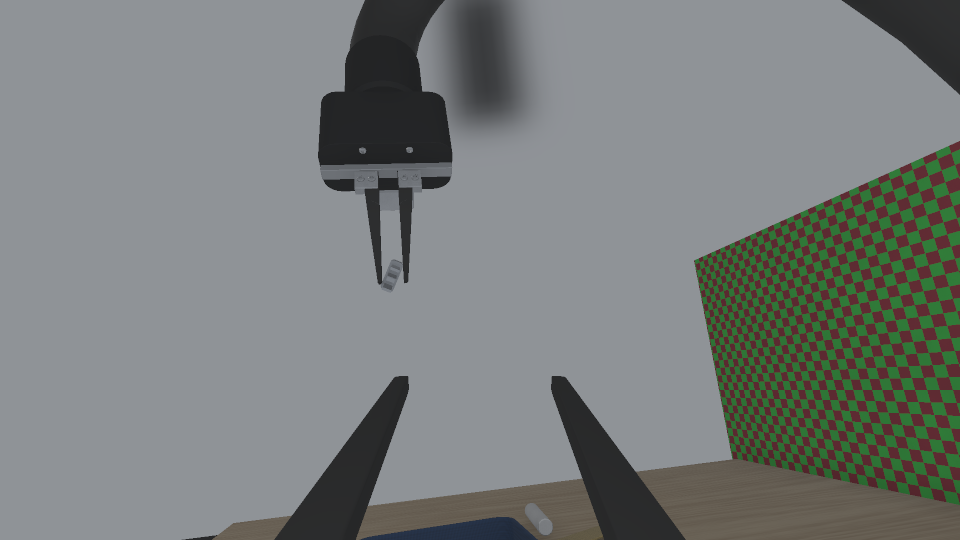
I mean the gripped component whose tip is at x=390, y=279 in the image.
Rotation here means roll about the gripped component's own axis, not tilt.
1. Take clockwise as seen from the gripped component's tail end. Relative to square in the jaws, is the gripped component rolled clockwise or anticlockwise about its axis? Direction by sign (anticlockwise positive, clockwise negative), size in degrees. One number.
25
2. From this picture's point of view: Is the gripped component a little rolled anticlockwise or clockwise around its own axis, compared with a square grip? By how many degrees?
clockwise, 25°
